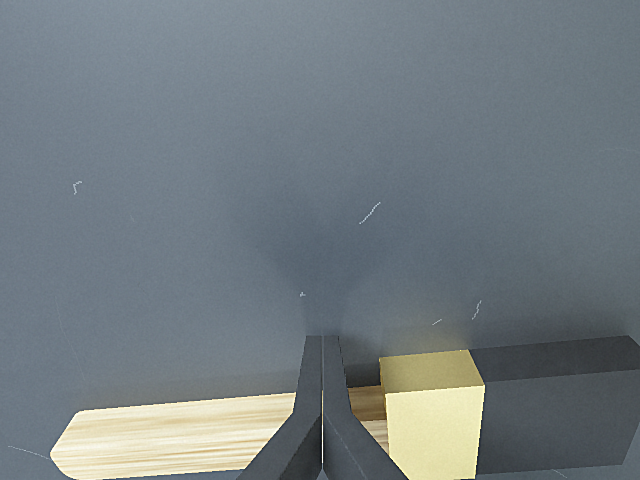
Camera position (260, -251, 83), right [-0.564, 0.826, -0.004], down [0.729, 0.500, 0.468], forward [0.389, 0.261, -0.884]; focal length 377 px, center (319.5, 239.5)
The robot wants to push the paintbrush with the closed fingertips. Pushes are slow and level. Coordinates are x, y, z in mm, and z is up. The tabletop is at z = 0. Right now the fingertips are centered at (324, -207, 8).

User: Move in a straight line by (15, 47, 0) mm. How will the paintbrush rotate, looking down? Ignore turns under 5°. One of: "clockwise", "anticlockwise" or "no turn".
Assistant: no turn

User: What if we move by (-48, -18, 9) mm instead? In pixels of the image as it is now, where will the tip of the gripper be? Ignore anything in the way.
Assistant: (385, 207)

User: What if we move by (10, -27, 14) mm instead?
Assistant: (201, 388)

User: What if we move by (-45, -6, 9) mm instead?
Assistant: (427, 249)

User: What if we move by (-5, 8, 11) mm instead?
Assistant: (361, 398)
